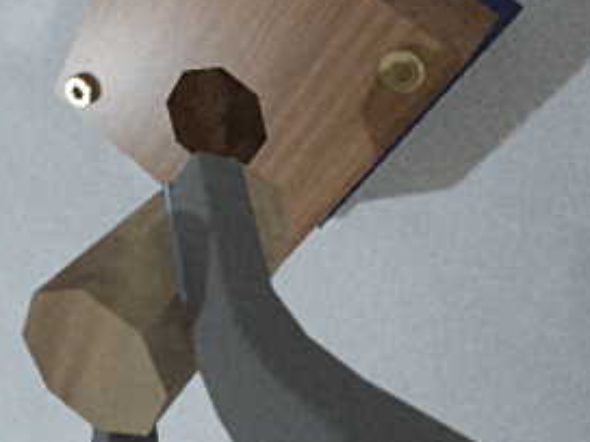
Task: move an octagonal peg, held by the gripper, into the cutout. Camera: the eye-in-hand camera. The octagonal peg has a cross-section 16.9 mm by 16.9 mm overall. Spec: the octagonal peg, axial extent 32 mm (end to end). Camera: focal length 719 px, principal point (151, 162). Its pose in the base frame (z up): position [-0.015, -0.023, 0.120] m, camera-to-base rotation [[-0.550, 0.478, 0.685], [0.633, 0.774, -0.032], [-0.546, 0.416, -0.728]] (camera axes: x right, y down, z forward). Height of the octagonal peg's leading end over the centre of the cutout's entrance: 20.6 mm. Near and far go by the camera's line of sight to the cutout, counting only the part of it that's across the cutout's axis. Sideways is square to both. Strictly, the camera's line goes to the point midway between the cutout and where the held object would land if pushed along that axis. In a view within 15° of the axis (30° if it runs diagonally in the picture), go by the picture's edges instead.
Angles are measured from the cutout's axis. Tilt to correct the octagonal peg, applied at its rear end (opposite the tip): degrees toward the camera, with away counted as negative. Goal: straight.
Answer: -2°

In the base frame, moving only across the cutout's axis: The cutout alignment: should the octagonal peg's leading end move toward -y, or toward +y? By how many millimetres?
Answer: -y, 12.3 mm

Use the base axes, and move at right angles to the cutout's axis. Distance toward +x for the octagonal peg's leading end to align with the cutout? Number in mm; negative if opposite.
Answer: 7.5

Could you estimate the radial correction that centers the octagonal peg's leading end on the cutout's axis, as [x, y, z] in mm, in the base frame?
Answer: [7.5, -12.3, 0.0]

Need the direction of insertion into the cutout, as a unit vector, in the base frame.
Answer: [0.00, 0.00, -1.00]

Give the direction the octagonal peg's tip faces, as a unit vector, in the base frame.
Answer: [0.03, 0.01, -1.00]

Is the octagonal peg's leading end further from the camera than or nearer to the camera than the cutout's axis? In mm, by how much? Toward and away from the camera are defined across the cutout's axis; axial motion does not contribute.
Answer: nearer, 6.8 mm

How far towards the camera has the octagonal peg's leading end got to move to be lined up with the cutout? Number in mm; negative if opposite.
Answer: -6.8

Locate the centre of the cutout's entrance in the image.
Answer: (214, 119)

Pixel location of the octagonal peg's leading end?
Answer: (233, 218)

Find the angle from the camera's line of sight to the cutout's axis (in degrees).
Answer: 37°

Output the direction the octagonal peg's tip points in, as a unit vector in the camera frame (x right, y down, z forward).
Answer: [0.53, -0.40, 0.75]

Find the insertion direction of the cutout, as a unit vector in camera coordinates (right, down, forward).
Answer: [0.55, -0.42, 0.73]

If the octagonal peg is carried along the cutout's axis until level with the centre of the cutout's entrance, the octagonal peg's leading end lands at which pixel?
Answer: (294, 155)

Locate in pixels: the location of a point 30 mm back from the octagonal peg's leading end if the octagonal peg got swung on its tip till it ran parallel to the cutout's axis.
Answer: (98, 355)

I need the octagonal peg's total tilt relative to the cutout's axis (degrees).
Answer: 2°
